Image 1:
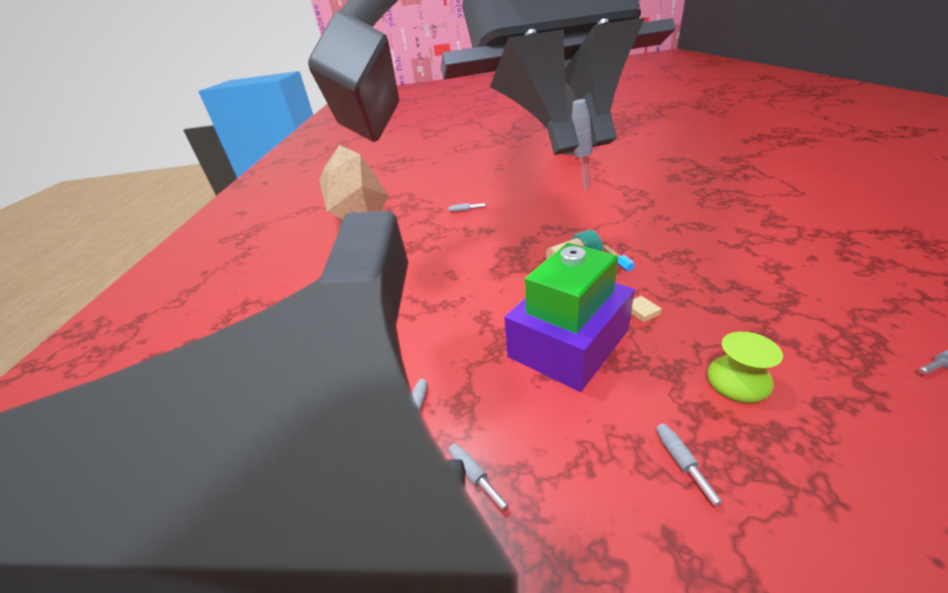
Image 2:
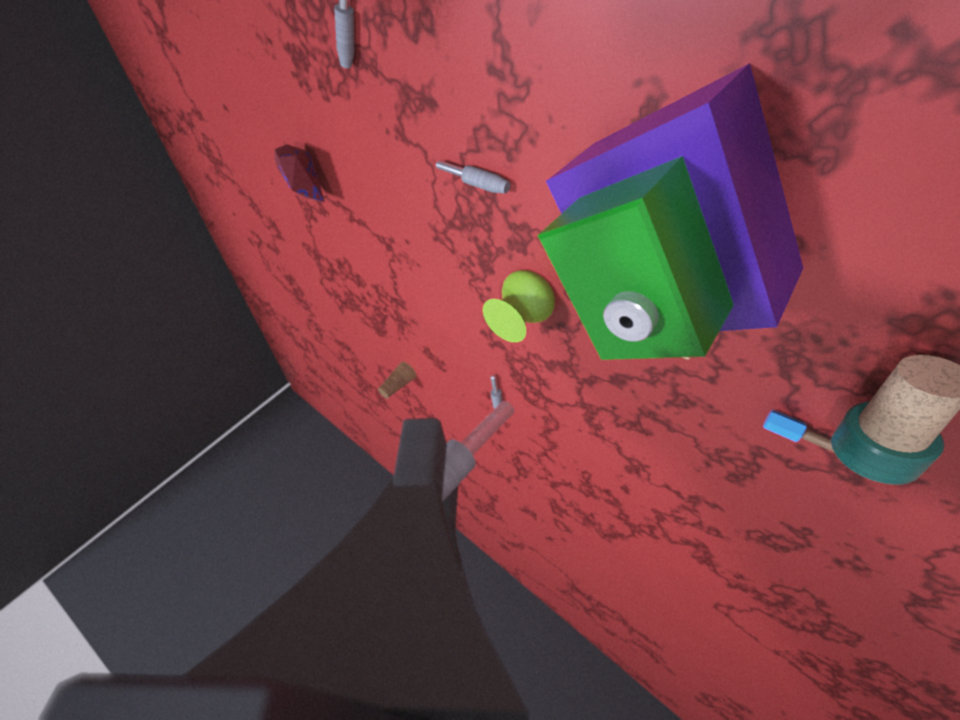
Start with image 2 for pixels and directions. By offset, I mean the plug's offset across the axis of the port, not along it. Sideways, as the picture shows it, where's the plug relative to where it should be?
Too far left
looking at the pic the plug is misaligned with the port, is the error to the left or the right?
to the left
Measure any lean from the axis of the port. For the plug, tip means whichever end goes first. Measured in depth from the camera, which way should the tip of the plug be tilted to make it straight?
Toward the camera
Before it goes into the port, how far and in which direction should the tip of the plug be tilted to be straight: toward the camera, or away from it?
9° toward the camera
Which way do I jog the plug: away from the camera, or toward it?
toward
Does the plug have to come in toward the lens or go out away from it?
in
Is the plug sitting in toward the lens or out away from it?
out
